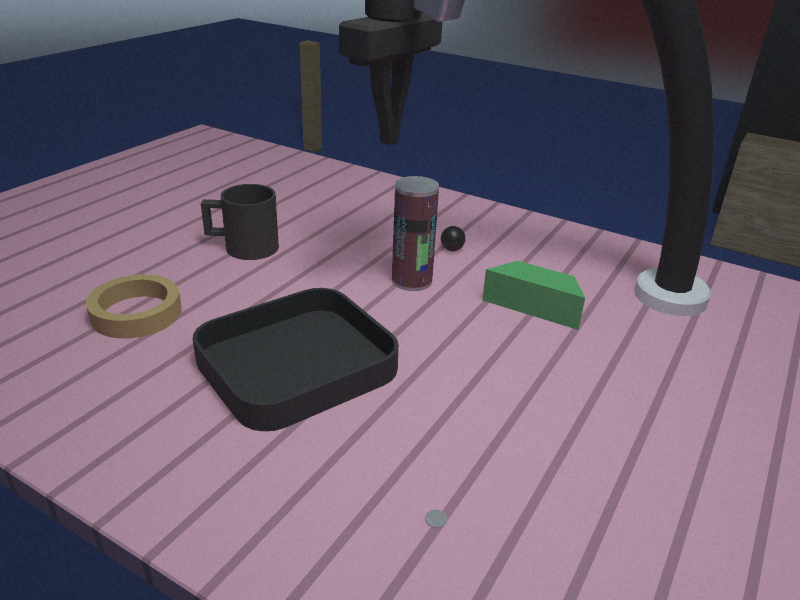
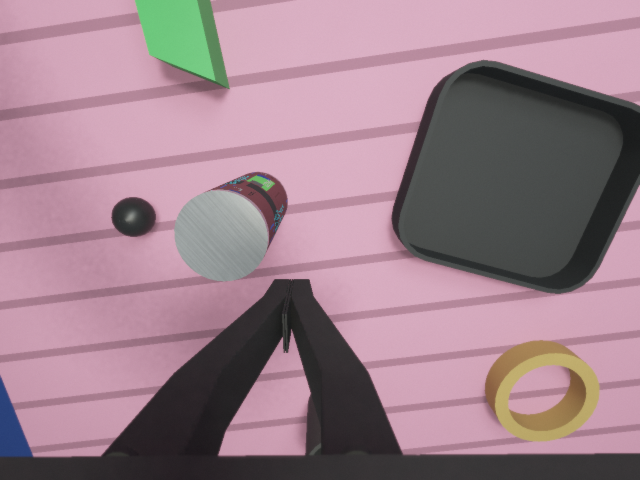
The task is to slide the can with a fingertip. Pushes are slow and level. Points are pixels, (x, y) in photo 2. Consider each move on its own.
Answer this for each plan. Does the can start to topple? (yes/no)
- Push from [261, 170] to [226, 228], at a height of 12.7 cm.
yes
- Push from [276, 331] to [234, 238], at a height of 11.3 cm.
yes
